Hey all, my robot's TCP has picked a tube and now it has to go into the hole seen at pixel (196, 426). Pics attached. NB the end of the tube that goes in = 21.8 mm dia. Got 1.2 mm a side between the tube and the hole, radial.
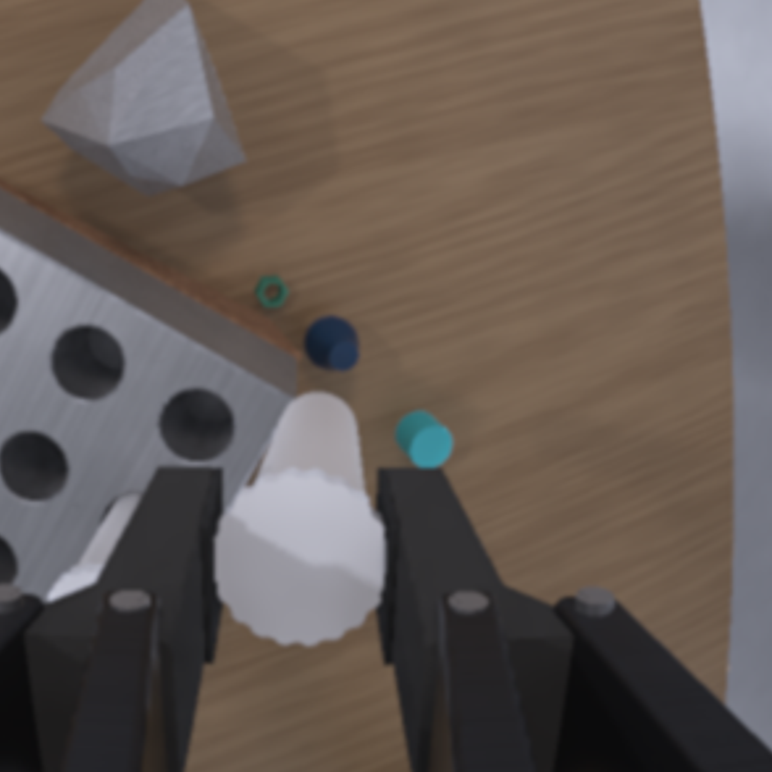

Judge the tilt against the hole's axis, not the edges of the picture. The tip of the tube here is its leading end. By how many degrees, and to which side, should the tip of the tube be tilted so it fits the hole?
2° to the left

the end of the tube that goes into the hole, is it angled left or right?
right

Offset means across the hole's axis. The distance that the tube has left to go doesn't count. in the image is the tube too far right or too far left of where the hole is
too far right

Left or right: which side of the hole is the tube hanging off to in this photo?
right

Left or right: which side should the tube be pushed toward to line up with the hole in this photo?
left

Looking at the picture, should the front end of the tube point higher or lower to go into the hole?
higher

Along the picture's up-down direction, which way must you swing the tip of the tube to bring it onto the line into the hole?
Upward

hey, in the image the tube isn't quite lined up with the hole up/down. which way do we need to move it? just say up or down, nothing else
down
